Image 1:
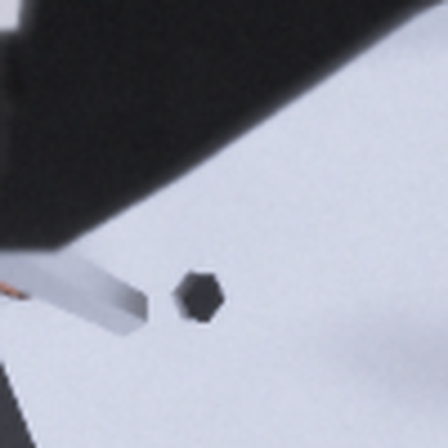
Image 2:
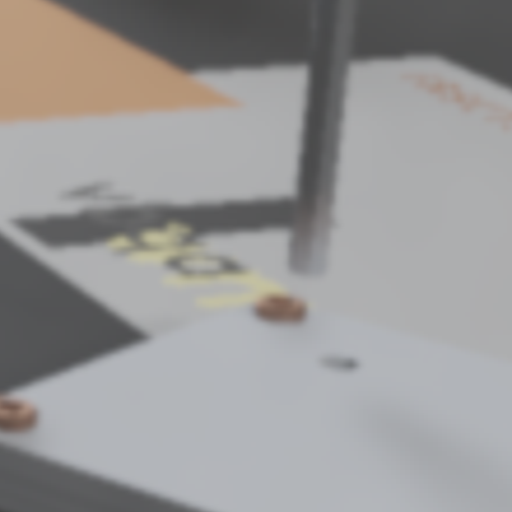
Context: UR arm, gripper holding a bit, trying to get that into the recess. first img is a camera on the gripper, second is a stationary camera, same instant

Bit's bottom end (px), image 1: (124, 310)
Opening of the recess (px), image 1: (198, 297)
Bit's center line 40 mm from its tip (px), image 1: (25, 259)
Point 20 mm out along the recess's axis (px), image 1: (154, 277)
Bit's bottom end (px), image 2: (306, 272)
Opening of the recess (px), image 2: (338, 363)
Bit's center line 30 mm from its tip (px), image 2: (333, 24)
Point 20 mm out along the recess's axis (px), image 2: (350, 198)
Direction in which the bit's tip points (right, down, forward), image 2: [-0.04, 0.96, 0.26]
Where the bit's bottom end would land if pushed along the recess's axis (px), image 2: (300, 352)
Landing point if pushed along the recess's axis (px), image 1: (147, 318)
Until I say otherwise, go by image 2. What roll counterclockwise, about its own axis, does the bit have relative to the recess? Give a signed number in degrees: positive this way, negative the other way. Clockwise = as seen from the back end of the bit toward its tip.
-21
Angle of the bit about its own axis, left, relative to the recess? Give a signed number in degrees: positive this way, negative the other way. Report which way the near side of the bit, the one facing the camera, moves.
21
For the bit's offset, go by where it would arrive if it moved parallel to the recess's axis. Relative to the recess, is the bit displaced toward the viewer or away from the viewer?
Away from the viewer
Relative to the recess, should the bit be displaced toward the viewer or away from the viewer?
Toward the viewer
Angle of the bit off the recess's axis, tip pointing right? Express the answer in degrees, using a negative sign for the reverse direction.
-2
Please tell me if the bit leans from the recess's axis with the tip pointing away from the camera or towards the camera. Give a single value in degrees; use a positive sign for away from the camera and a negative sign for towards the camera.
1
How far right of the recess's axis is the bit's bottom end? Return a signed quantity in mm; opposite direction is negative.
-4.3
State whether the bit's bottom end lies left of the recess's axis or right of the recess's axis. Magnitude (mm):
Left, 4.3 mm
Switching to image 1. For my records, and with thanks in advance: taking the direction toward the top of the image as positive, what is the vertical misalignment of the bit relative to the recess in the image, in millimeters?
-1.9 mm
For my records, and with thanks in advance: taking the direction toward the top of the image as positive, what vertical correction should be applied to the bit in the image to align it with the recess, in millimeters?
+1.9 mm
